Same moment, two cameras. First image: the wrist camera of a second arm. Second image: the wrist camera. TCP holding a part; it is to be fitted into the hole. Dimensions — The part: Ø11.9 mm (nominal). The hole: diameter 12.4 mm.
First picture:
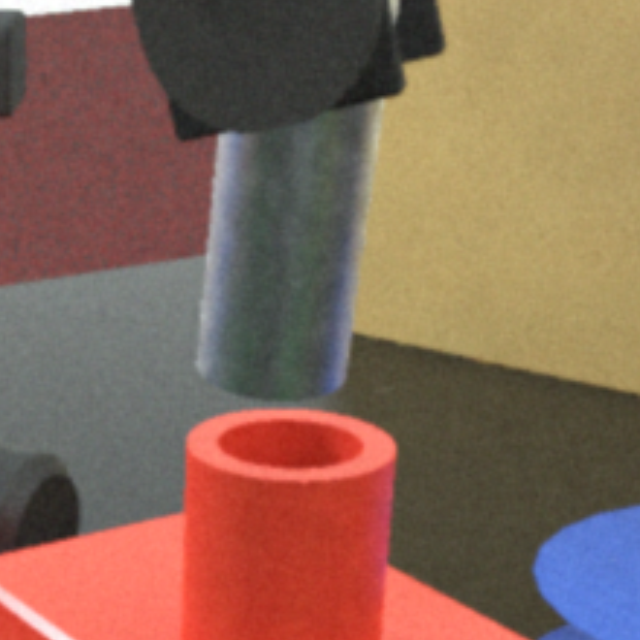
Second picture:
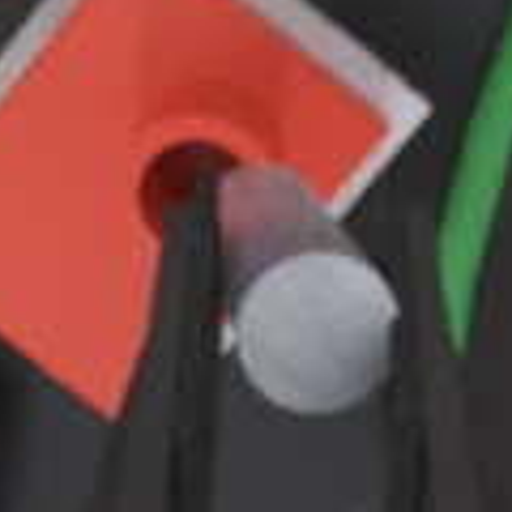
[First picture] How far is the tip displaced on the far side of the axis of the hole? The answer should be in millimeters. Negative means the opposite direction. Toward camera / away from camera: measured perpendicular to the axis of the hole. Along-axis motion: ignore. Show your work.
The first picture: tip at (270, 367), hole at (290, 443)
The second picture: tip at (262, 221), hole at (196, 196)
Let g be the gap along the axis, d the offset away from the first picture's camera, and s the offset to the right in the first picture
s ≈ -1.9 mm
In the first picture it looks 6.1 mm out along the axis: 0.94 g + 0.35 d = 6.1
In the second picture it looks 7.0 mm across the axis (right is positive): -0.86 d - 0.5 s = 7.0
Solving: g = 9.1 mm, d = -7.0 mm
=> -7.0
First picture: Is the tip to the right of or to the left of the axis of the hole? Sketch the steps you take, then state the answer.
Tip at (270, 367), hole at (290, 443)
Gap along the axis ≈ 9.1 mm
Pushed straight in, it lands at (265, 471)
Its miss has a component of 22.8 px left
Scale that way ≈ 12.08 px/mm
Offset = 22.8 / 12.08 = 1.9 mm
=> left
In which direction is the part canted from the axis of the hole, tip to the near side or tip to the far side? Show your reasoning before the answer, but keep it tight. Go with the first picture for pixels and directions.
If it were straight, the part would be seen about 72° from end-on
It's seen about 64° from end-on
Its rear end leans 72 - 64 = 8° to the near side, so its tip points to the far side
=> far side
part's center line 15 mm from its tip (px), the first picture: (291, 195)
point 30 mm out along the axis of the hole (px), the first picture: (308, 95)
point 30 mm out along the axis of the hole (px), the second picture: (171, 280)
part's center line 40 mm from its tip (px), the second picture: (306, 309)
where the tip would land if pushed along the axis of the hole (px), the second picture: (265, 199)
